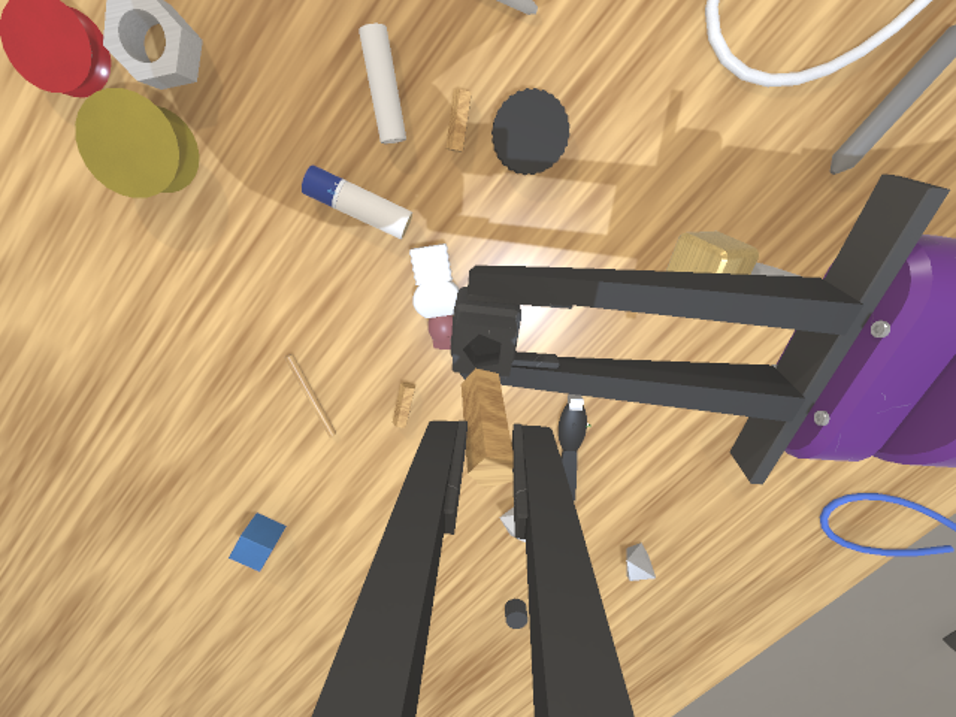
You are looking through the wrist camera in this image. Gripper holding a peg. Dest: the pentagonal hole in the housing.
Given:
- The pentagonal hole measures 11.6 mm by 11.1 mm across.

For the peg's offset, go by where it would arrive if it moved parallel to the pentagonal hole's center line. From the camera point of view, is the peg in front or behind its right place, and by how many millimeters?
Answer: Behind, 5 mm

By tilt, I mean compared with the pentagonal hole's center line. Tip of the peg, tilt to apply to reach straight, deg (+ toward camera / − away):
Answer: -3°

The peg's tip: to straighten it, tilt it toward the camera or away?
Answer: Away, by 3°.

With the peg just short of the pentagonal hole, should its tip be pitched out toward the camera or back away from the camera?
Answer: Back away from the camera

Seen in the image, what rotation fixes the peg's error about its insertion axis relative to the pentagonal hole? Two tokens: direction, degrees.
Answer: clockwise 4

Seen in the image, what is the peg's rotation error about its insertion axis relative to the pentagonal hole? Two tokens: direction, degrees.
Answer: anticlockwise 4

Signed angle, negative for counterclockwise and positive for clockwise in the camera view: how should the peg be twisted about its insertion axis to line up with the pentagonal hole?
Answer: 4°

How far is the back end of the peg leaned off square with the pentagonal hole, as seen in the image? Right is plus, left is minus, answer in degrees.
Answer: 8°

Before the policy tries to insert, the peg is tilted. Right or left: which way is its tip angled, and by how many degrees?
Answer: Left, 8 degrees
